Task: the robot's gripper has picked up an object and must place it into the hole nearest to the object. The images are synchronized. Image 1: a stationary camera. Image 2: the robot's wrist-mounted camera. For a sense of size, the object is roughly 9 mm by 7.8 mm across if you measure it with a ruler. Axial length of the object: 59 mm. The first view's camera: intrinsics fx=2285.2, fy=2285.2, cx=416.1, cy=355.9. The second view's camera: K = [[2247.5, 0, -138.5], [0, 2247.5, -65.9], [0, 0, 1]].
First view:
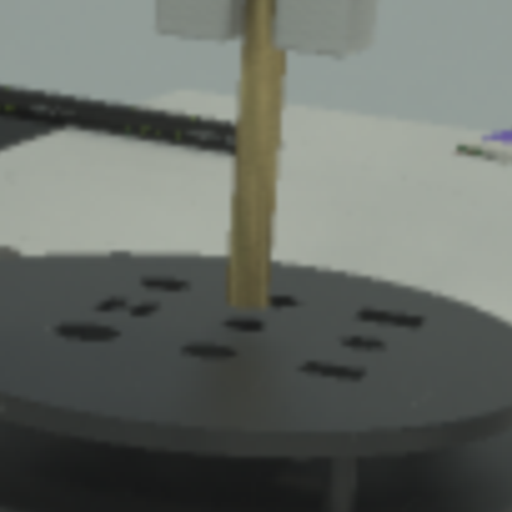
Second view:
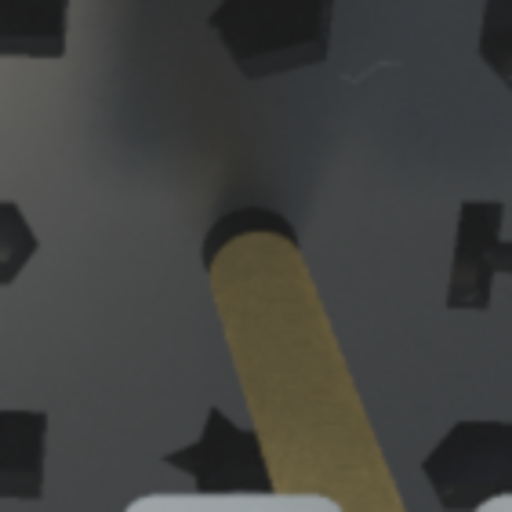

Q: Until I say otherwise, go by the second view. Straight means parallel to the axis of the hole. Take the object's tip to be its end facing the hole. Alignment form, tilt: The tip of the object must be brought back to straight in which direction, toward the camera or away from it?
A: The tip must be brought back 2° toward the camera.
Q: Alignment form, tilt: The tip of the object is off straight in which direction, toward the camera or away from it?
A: The tip is off straight by 2° away from the camera.
